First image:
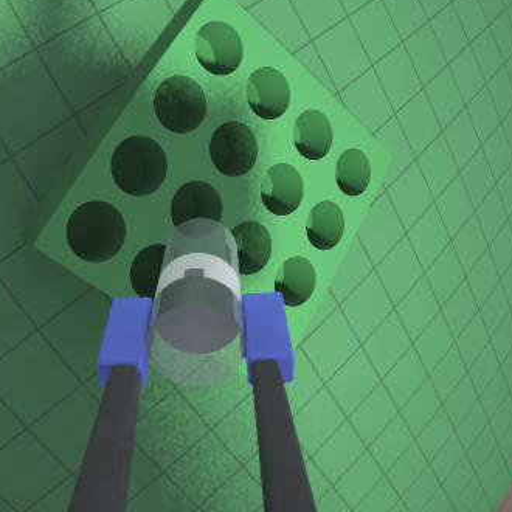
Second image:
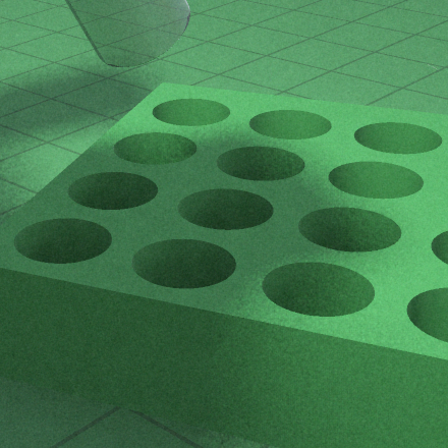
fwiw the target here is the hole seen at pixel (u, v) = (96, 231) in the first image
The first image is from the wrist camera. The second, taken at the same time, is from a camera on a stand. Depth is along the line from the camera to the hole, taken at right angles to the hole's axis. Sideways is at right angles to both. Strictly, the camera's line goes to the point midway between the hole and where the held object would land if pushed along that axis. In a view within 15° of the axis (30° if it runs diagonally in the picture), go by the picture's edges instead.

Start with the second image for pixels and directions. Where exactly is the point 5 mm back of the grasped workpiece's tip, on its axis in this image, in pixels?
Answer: [134, 15]
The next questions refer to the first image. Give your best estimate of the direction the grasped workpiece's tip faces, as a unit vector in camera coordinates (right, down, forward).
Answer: [-0.05, -0.20, 0.98]
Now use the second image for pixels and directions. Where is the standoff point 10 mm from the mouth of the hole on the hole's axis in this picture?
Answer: [61, 201]
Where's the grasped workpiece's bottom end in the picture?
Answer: [144, 33]
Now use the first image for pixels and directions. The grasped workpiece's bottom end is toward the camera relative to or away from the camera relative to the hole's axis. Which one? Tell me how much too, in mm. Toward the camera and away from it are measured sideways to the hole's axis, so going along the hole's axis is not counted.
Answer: Away, 18.1 mm
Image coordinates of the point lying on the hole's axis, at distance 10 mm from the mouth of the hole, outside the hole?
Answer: [104, 234]
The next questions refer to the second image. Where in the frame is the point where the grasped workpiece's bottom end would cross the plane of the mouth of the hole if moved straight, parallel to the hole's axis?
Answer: [142, 234]
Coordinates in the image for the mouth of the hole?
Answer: [62, 240]
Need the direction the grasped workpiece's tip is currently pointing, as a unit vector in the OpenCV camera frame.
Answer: [0.47, 0.55, 0.69]
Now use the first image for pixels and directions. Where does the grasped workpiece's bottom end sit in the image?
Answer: [201, 249]
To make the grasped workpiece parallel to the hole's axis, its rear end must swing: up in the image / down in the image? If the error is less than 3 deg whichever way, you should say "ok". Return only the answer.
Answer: Up
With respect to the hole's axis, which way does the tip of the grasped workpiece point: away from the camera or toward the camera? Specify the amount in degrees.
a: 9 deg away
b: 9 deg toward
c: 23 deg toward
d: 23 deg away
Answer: d
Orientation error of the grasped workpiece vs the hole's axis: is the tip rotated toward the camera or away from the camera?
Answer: Away
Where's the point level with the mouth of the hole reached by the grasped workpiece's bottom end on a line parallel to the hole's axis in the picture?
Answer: [143, 234]
